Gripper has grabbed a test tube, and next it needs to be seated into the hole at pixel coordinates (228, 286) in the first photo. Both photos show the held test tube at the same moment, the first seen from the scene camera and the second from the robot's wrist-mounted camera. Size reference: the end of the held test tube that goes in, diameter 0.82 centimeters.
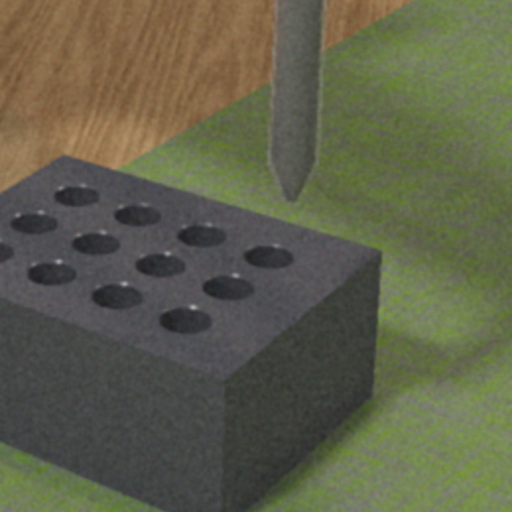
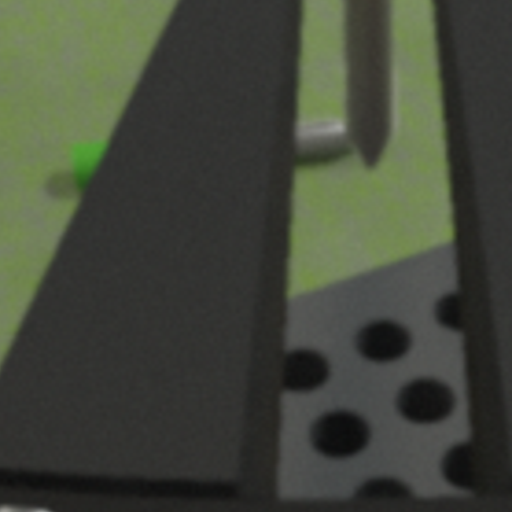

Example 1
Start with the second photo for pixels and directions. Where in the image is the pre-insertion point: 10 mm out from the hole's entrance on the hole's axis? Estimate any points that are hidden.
(382, 296)
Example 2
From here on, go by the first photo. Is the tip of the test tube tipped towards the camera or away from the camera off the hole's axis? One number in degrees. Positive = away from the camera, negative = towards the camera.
0
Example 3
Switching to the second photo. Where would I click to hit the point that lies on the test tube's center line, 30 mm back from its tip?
(367, 5)
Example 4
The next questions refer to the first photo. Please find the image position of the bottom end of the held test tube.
(291, 203)
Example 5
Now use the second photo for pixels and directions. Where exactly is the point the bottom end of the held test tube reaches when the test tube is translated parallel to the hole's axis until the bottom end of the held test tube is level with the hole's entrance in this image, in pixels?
(372, 272)
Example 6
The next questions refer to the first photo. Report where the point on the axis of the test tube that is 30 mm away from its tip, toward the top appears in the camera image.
(298, 37)
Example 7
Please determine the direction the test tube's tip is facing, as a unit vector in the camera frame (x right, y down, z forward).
[0.06, 0.91, 0.40]
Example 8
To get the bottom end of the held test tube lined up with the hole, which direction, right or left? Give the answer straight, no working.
Left
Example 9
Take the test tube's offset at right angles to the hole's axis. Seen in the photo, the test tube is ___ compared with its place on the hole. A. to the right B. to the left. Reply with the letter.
A
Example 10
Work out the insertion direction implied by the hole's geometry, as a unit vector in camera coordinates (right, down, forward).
[0.06, 0.92, 0.40]
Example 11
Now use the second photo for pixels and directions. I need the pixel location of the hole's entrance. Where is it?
(382, 339)
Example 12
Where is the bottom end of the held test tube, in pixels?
(370, 168)
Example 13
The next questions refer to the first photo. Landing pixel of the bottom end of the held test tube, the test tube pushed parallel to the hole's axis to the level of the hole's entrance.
(286, 324)
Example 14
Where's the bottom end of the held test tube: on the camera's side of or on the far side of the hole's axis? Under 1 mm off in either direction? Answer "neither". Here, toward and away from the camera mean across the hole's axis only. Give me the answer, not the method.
Camera's side
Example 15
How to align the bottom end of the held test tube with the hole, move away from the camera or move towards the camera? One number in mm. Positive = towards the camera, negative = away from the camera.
-11.8
